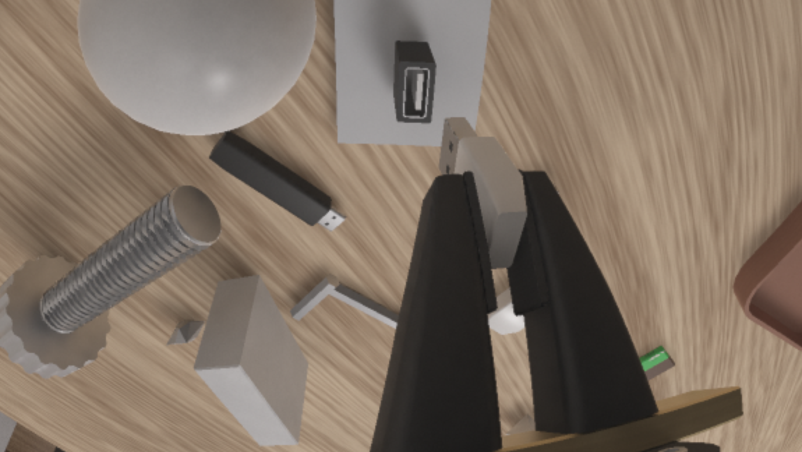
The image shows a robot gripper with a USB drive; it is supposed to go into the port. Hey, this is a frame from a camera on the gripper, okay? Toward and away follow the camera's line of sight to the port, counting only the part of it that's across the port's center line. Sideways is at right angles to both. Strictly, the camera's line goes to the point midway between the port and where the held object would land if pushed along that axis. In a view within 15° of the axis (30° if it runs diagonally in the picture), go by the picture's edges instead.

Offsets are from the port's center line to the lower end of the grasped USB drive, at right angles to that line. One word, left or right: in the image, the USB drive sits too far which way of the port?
right
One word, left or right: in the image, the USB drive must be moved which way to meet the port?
left
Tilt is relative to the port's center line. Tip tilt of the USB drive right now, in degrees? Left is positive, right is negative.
+9°
